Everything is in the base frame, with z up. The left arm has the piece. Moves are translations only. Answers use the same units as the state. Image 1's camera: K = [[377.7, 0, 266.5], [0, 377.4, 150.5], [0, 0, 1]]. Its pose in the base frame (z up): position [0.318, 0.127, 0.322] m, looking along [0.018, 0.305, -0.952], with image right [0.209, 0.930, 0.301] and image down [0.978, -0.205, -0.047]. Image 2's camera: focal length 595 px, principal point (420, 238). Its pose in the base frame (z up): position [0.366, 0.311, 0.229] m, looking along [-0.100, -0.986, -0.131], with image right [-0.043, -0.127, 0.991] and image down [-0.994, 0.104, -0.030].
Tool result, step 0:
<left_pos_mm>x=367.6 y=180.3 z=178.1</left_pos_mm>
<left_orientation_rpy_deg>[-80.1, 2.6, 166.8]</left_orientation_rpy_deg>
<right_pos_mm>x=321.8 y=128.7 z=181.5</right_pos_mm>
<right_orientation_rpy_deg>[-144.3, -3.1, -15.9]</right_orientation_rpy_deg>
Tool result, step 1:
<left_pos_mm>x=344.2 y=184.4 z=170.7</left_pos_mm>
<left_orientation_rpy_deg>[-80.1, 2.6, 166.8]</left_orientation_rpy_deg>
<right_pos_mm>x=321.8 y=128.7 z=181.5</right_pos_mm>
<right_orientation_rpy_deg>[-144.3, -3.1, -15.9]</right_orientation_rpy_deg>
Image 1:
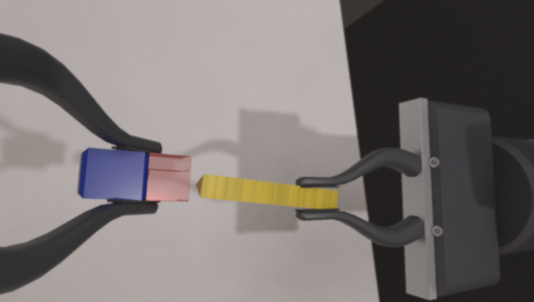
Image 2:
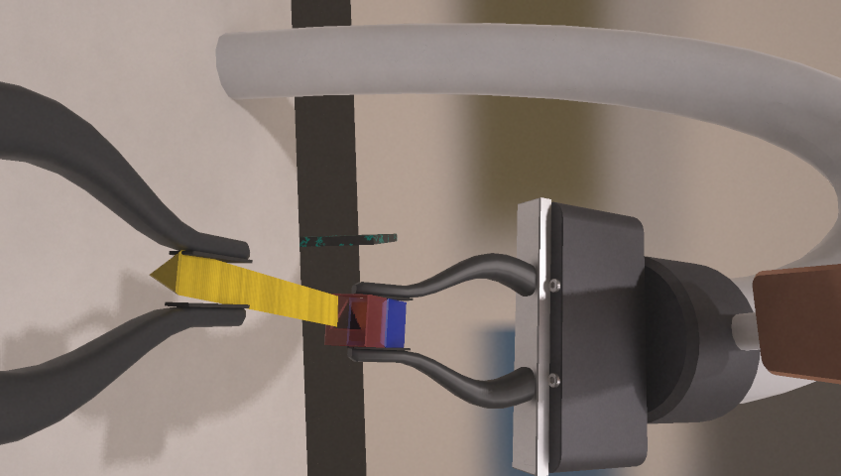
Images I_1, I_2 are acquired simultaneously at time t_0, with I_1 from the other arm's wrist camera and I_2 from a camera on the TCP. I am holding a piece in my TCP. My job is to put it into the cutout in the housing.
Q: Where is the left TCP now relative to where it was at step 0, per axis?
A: x=-23.4 y=4.1 z=-7.4

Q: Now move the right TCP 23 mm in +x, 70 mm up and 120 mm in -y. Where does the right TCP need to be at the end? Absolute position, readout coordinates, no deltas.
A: x=344.8 y=8.7 z=251.5

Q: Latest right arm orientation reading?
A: [-144.3, -3.1, -15.9]
